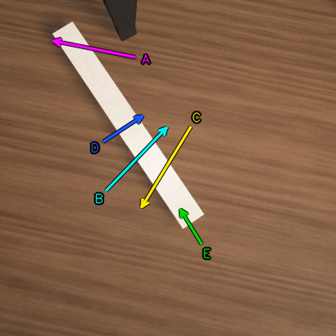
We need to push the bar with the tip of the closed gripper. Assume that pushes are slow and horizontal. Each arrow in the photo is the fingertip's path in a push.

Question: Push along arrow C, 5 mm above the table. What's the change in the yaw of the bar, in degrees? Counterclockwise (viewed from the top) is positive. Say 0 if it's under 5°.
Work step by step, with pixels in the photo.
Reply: The push goes from [190, 127] to [141, 206].
In the photo, it goes mostly down.
The center of mass is at [126, 122].
The push's line passes right of the center of mass.
Pushing down, right of the center of mass, turns it clockwise.
Answer: -23
